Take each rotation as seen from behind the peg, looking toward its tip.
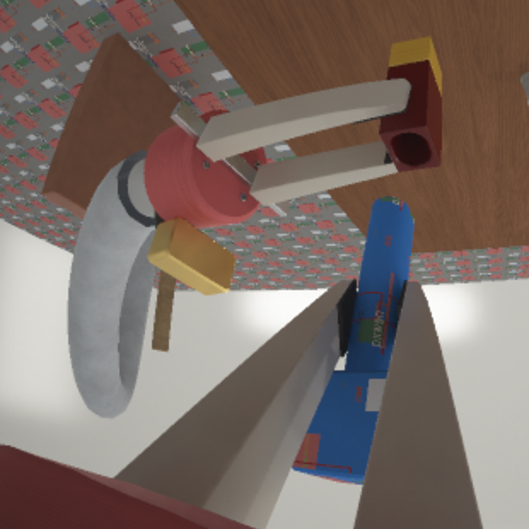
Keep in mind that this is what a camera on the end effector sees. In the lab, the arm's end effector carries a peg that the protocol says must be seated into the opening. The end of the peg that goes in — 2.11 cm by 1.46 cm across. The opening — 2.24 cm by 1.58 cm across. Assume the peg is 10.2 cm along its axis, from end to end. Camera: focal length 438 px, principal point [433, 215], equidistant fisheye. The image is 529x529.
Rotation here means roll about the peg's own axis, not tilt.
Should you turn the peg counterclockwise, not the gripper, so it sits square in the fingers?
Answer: no
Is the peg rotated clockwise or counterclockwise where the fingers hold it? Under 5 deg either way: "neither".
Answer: counterclockwise
